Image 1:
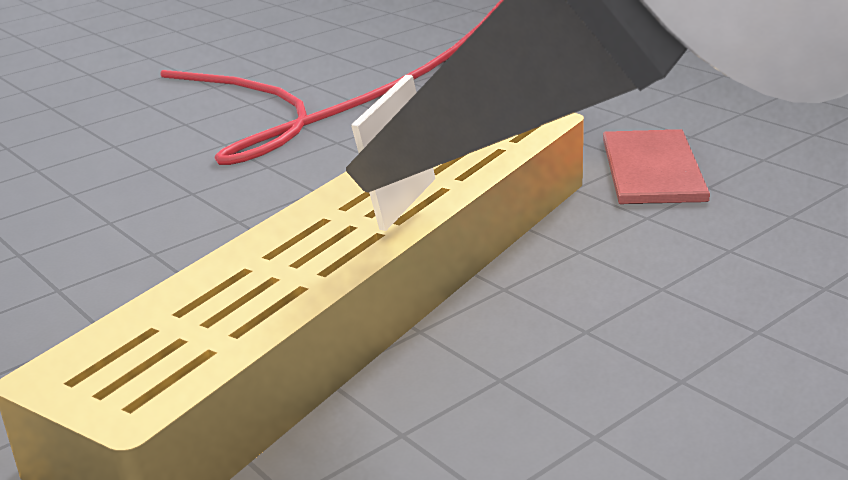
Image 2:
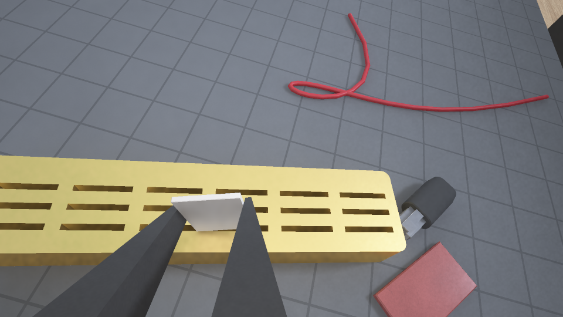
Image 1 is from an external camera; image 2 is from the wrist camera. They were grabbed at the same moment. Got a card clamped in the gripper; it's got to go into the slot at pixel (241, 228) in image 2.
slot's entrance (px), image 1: (421,205)
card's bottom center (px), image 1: (408,204)
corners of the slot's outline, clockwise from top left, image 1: (390,223), (442,187), (450,189), (399,225)
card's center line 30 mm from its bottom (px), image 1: (384,106)
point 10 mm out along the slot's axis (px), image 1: (419,172)
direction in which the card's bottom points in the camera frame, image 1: [0.19, 0.78, 0.60]
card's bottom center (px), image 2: (224,227)
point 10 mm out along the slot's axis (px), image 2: (242,220)
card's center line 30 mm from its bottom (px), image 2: (207,199)
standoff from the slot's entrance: 3.9 mm
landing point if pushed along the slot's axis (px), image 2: (224,230)
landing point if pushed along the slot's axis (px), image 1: (409,217)
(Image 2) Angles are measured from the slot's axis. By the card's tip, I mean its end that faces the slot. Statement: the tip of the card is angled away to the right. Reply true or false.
true
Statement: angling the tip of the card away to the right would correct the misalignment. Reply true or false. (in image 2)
false
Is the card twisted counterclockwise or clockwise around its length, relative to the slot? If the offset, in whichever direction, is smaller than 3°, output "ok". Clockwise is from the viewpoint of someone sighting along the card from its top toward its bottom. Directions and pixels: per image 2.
ok
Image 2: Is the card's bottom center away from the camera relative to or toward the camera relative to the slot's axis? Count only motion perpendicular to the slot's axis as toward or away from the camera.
toward
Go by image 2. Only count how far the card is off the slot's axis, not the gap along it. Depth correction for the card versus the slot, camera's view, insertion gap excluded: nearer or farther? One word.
farther
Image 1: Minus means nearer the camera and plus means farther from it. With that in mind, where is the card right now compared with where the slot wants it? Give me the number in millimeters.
-6.5 mm
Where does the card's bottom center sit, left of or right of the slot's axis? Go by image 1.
left
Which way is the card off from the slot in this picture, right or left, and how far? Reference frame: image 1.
Left, 3.5 mm
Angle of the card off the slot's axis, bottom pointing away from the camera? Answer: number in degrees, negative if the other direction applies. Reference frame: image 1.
9
